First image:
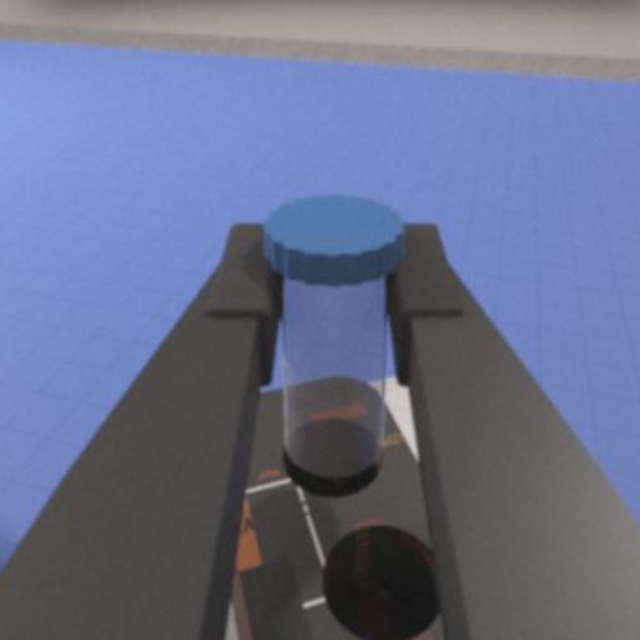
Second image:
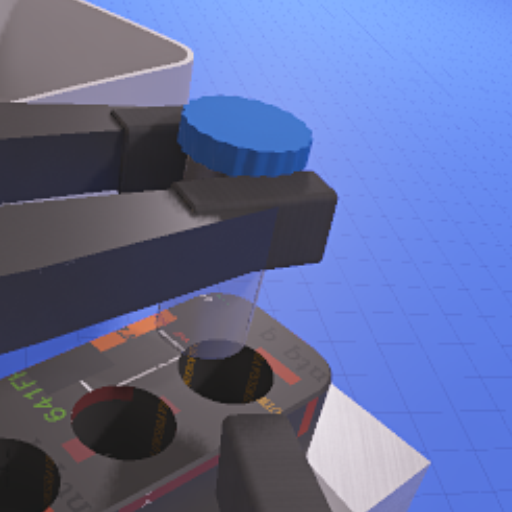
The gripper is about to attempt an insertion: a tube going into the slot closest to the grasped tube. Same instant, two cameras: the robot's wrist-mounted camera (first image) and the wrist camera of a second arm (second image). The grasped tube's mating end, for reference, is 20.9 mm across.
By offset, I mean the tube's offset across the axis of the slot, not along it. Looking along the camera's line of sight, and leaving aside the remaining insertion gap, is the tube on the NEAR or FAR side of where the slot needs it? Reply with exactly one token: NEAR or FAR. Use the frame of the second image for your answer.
NEAR
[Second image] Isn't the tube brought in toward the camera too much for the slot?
Yes
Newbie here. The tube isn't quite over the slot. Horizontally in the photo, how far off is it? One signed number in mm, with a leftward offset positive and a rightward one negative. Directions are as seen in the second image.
+7.7 mm
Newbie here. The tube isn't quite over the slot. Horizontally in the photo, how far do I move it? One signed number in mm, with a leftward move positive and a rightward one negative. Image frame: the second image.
-7.7 mm
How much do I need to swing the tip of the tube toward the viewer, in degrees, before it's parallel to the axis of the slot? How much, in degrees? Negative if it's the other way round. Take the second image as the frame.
-1
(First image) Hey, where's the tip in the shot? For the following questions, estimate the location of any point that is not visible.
(334, 442)
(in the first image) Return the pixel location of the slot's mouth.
(332, 455)
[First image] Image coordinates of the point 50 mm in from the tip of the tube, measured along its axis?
(334, 229)
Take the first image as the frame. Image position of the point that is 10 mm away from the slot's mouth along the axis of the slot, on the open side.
(332, 422)
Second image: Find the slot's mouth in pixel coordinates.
(226, 370)
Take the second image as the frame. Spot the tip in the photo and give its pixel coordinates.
(200, 332)
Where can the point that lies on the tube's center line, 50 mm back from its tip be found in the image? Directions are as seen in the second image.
(246, 129)
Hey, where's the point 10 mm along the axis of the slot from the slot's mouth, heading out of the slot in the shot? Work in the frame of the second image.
(233, 338)
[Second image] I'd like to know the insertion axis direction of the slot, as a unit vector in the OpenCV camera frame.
[-0.05, 0.78, 0.63]
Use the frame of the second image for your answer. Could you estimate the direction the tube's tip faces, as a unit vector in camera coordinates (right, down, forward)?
[-0.09, 0.78, 0.61]
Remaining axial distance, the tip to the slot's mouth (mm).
13.8 mm
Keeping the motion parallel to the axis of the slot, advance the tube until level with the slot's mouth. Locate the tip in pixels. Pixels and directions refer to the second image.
(191, 378)
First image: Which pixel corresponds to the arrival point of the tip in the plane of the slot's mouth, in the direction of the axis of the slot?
(334, 489)
